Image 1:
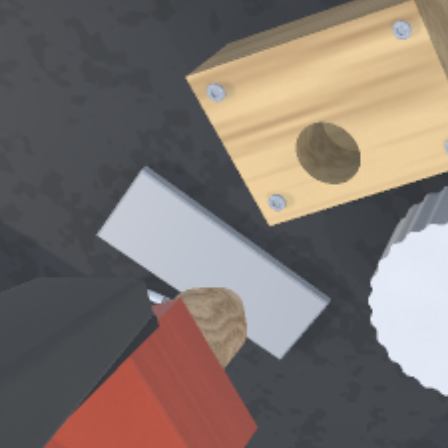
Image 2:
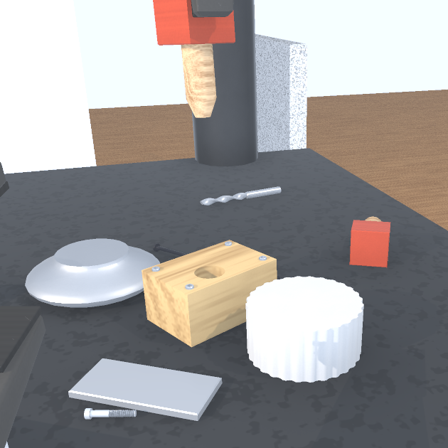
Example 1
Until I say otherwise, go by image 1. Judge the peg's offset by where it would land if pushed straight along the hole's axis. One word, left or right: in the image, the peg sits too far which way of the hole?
right
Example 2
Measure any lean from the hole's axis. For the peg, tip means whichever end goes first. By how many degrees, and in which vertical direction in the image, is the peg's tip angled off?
4.2° down
